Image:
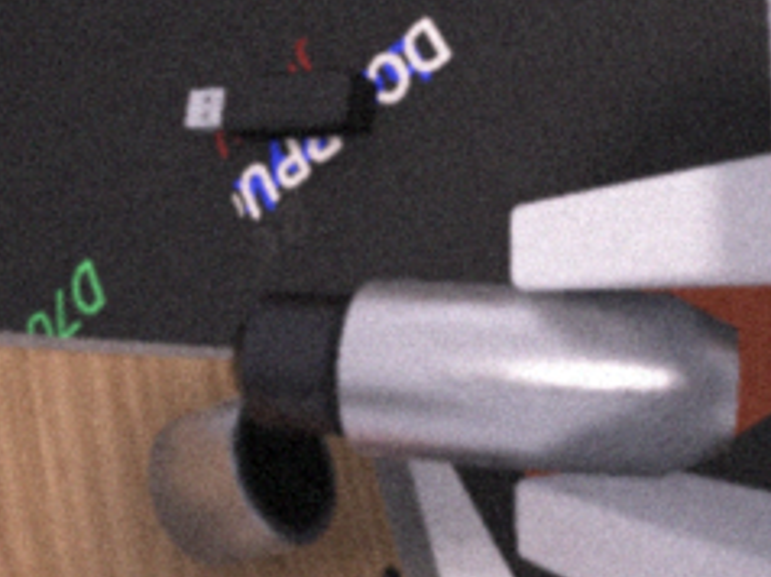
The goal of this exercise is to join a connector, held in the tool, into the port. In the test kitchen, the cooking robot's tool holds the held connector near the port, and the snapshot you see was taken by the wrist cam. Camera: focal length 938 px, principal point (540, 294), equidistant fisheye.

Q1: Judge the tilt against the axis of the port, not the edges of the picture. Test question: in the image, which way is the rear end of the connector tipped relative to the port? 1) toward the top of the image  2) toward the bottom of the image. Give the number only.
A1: 2
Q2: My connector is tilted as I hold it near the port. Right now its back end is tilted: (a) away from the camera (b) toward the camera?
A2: a
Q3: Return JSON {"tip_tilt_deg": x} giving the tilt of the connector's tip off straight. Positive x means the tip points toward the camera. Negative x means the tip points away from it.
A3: {"tip_tilt_deg": 10}
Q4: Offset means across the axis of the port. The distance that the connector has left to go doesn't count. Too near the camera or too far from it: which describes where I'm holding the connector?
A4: Too near the camera.
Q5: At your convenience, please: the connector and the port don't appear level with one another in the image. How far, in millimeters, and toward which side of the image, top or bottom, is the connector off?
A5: Toward the top, 13.0 mm
